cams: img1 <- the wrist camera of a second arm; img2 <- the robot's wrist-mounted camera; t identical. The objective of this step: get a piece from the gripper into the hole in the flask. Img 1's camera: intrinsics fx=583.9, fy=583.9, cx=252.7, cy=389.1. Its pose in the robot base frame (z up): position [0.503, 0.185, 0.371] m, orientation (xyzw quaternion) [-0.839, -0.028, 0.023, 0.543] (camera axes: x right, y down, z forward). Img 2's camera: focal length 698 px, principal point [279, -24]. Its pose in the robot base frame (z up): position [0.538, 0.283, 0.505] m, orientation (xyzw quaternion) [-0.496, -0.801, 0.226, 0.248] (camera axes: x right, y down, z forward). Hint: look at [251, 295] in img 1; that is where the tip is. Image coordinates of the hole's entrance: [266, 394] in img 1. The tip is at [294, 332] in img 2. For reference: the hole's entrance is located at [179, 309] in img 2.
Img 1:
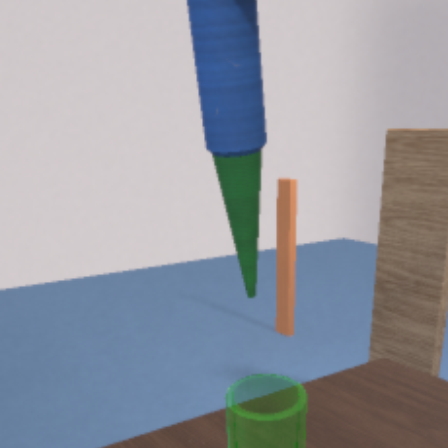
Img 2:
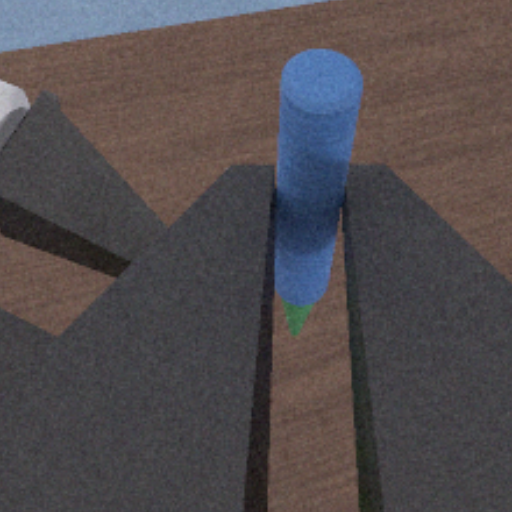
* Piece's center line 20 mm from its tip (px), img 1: [241, 196]
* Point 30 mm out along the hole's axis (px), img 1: [264, 218]
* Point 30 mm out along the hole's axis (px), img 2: [166, 262]
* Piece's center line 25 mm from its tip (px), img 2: [299, 285]
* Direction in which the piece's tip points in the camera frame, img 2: [-0.03, 0.72, 0.69]
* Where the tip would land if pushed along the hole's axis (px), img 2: [293, 339]
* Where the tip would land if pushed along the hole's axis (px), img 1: [252, 321]
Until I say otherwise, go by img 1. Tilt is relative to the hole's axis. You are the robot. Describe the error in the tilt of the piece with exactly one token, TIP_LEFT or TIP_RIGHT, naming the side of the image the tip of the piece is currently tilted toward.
TIP_RIGHT
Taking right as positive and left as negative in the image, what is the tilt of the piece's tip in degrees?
4°
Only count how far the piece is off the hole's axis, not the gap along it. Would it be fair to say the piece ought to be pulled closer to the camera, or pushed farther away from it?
pulled
